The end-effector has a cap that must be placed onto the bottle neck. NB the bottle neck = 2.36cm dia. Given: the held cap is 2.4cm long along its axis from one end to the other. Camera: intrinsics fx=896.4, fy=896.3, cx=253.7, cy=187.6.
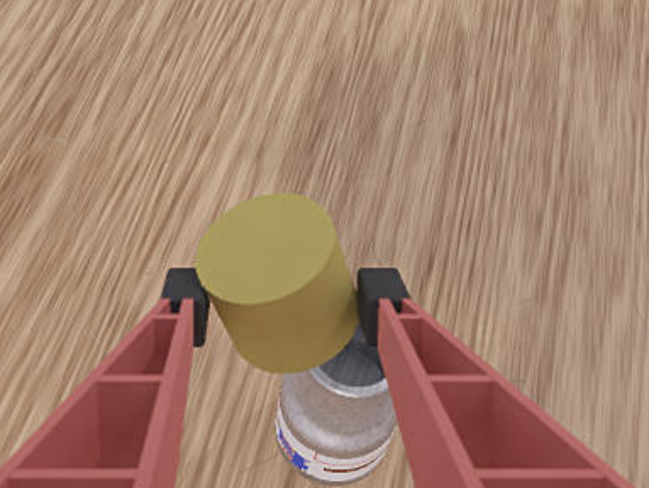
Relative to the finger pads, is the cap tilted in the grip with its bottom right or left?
Right
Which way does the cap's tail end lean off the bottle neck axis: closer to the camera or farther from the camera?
Farther
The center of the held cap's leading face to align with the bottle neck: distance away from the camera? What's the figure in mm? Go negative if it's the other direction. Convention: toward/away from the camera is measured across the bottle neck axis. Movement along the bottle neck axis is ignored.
4.5
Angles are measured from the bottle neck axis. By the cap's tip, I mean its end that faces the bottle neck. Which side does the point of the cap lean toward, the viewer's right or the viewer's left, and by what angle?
The viewer's right, 21°
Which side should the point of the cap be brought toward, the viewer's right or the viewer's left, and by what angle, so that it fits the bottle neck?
The viewer's left, 21°
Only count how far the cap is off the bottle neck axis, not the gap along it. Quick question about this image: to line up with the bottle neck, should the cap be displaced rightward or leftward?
It should be displaced rightward.
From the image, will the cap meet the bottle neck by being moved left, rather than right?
No
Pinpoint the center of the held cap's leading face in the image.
(295, 317)
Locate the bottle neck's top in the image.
(354, 347)
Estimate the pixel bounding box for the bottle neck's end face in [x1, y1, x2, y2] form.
[304, 304, 404, 394]
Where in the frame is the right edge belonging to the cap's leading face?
(359, 319)
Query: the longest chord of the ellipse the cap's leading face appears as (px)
132
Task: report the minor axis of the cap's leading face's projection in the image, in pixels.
102
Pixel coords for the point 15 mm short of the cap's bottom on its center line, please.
(275, 273)
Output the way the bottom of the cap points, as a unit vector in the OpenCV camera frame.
[0.29, 0.69, 0.66]
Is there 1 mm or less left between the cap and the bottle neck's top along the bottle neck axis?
No
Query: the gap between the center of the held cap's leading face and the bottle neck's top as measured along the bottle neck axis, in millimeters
14.6
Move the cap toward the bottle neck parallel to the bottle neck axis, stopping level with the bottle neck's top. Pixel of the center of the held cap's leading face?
(289, 350)
